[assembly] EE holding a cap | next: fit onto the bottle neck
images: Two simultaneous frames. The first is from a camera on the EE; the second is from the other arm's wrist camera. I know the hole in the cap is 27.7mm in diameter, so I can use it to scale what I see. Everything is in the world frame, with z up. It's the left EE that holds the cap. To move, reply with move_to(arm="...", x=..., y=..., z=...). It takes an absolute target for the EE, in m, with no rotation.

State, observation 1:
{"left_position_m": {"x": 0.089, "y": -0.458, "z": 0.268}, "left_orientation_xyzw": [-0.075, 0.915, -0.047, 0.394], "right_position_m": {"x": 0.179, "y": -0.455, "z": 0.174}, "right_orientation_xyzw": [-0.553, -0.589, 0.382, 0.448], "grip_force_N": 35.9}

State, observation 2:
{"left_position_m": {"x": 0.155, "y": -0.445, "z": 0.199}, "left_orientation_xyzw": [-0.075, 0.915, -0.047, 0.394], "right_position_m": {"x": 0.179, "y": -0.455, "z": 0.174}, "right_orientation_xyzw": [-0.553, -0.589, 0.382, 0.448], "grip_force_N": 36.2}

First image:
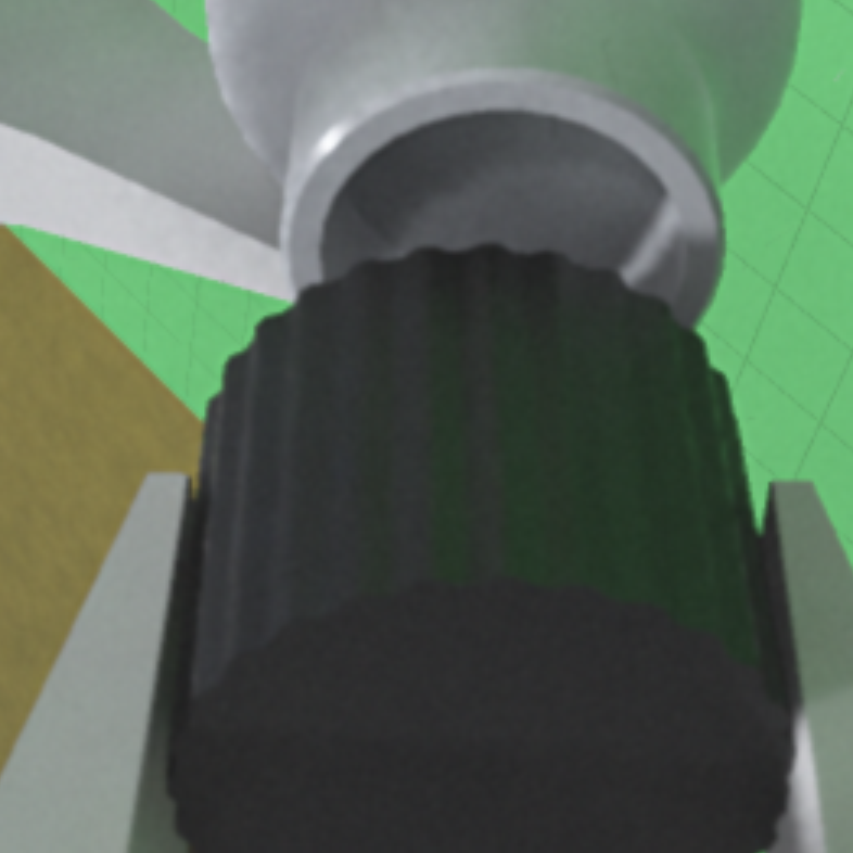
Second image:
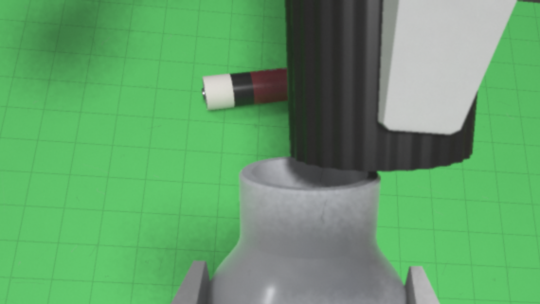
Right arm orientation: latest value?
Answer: [-0.553, -0.589, 0.382, 0.448]
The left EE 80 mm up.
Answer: move_to(arm="left", x=0.155, y=-0.445, z=0.279)
